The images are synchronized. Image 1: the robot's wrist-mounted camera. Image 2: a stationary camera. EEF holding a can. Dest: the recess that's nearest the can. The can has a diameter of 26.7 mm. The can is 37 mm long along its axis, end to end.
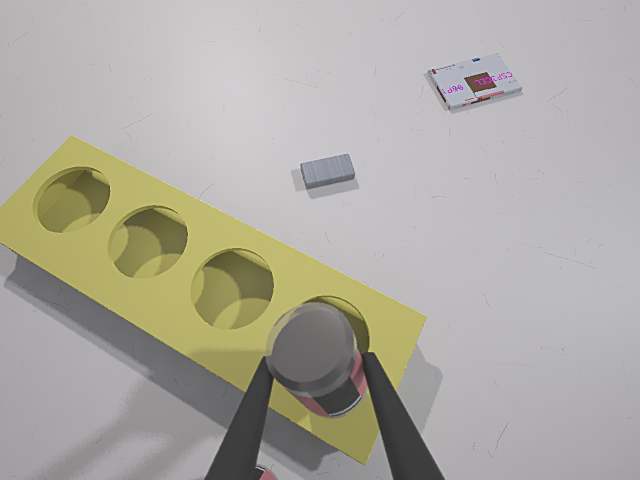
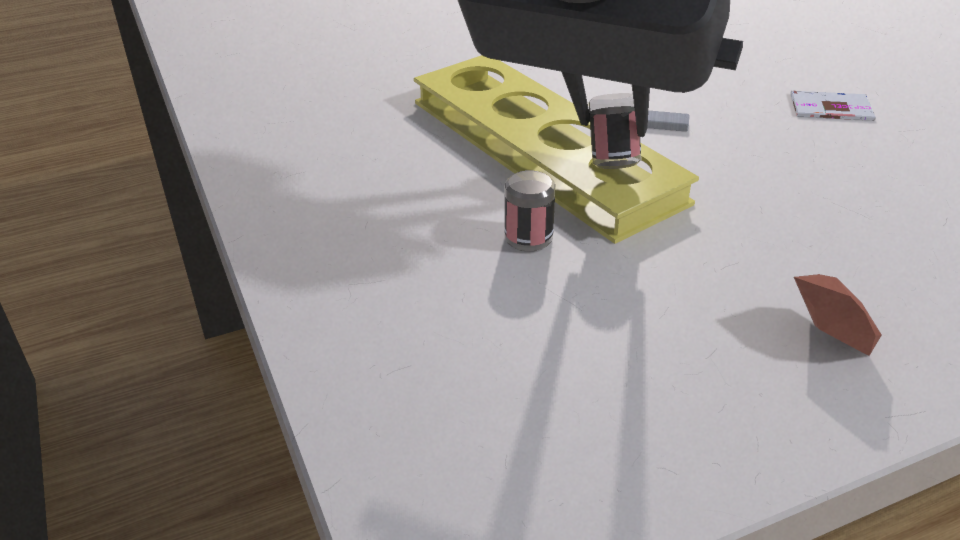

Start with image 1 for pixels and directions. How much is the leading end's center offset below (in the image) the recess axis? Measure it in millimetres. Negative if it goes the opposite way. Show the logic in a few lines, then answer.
Leading end at (333,380), recess at (326,338)
Gap along the axis ≈ 11.4 mm
Pushed straight in, it lands at (332,379)
Its miss has a component of 41.1 px toward the bottom of the picture
Scale that way ≈ 2.6 px/mm
Offset = 41.1 / 2.6 = 15.8 mm
Final answer: 15.8
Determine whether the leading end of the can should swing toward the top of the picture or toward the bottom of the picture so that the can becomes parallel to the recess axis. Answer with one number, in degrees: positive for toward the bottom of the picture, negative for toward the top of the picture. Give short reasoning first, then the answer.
Leading end at (333,380)
30 mm back along its center line: (313,350)
If it were straight, that would be at (337,380)
The difference has a component of 30.4 px toward the top of the picture
At about 3.61 px/mm, that's 30.4 / 3.61 = 8.4 mm
Its back end leans asin(8.4 / 30) = 16° that way, so its leading end points toward the bottom of the picture
Final answer: -16
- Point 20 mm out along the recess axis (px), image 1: (327,332)
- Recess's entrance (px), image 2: (620,167)
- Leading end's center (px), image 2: (617,164)
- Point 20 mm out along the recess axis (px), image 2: (623,136)
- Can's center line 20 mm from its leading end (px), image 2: (614,128)
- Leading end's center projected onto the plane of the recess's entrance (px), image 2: (615,181)
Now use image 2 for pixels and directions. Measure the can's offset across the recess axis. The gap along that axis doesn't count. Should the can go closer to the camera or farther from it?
Farther
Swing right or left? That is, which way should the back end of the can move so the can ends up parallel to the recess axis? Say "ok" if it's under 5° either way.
Right
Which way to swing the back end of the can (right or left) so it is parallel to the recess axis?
Right
